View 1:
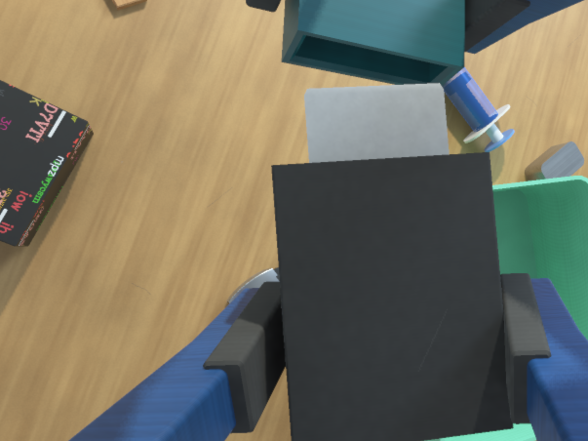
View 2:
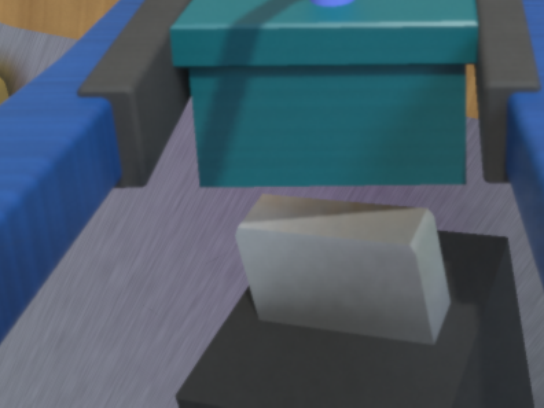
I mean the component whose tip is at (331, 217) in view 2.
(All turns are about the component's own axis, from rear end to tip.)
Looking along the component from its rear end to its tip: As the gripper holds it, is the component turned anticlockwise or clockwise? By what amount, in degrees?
9.5° clockwise
